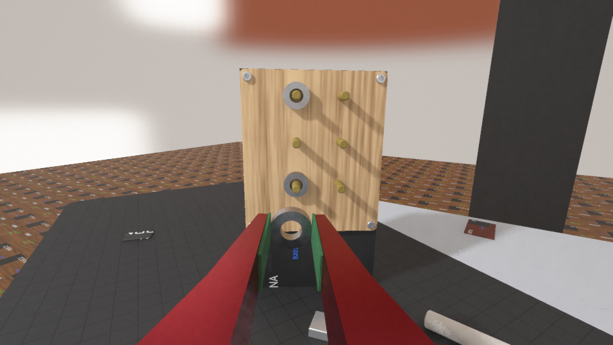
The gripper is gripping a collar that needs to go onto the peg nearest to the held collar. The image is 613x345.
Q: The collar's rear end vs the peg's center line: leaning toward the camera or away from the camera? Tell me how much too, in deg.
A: Hard to tell from this view: somewhere between 0° and 31° away. A closer look or another angle would help.
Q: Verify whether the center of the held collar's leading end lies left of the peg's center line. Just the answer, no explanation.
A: yes
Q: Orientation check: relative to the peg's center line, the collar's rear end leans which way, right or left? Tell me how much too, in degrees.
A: Can't tell exactly from this view: probably between 5° left and 26° right. I'd look again from closer, or from another side.
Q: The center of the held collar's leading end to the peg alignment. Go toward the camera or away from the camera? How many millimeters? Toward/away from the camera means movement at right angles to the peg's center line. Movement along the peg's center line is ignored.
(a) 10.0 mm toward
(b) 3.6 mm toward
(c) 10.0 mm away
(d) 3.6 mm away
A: d
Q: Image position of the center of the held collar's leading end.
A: (291, 224)
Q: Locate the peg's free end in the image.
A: (296, 189)
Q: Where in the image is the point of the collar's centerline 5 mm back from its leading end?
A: (291, 229)
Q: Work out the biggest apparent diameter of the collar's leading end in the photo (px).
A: 40
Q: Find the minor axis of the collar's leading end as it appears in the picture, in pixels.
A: 36
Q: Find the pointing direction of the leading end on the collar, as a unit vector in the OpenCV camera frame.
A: [-0.06, -0.29, 0.95]
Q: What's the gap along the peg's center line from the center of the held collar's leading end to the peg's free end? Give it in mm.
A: Hard to tell from this far: about 69 to 91 mm. A closer look would settle it.
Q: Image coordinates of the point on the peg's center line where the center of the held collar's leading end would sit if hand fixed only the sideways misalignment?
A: (298, 231)
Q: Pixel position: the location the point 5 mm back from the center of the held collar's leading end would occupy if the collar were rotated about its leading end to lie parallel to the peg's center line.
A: (291, 229)
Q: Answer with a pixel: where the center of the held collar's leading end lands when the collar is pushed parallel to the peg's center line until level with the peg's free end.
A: (291, 185)
